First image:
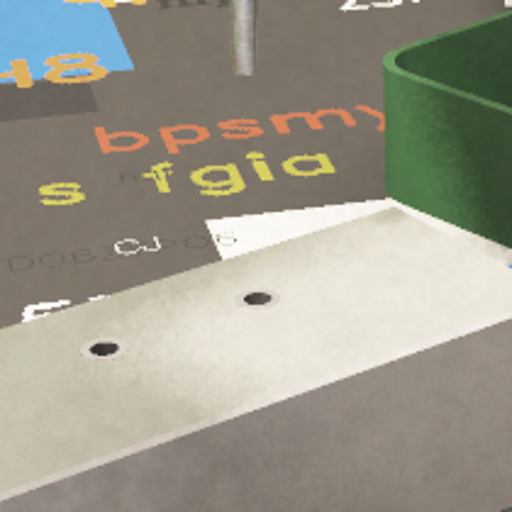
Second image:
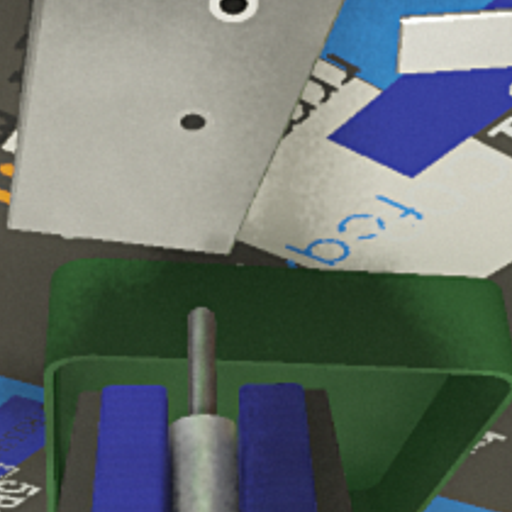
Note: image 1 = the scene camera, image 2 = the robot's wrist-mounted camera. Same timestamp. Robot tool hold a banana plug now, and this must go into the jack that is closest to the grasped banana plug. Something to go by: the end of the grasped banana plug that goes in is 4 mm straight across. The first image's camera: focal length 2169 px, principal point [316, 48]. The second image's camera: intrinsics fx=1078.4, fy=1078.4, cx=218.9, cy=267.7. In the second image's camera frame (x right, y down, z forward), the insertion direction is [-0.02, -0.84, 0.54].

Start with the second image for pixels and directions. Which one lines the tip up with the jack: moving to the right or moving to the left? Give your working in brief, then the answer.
Tip at [201, 312], jack at [193, 122]
Gap along the axis ≈ 35.8 mm
Pushed straight in, it lands at [198, 123]
Its miss has a component of 5.5 px to the right
Scale that way ≈ 6.15 px/mm
Offset = 5.5 / 6.15 = 0.9 mm
Answer: left

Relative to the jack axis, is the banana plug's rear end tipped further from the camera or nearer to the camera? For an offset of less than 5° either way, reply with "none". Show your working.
If it were straight, the banana plug would be seen about 60° from end-on
It's seen about 61° from end-on
Its rear end leans 61 - 60 = 1° further from the camera, so its tip points nearer to the camera
Answer: none
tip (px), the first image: [245, 73]
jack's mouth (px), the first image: [257, 299]
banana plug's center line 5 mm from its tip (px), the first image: [244, 40]
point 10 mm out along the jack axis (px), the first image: [255, 238]
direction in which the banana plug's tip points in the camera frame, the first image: [0.01, 0.95, 0.32]
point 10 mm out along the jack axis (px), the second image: [193, 170]
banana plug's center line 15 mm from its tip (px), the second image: [202, 408]
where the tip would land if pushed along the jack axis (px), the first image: [254, 296]

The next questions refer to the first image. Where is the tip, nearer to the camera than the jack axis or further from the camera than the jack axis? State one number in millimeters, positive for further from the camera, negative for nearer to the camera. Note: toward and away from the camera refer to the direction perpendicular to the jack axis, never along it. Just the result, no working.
0.9
